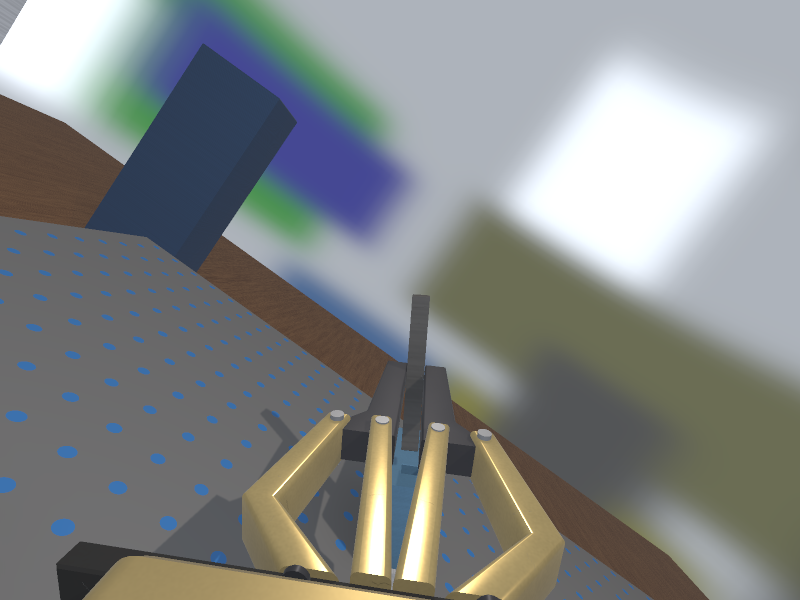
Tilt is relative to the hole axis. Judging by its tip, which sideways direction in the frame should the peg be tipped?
Left
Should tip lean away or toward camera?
toward
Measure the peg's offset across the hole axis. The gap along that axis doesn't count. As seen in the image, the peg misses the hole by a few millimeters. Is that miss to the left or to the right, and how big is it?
To the left, 1.7 mm
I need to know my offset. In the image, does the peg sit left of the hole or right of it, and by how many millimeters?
Left of it, 1.7 mm
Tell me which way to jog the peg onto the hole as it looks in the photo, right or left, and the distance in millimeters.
Right, 1.7 millimeters
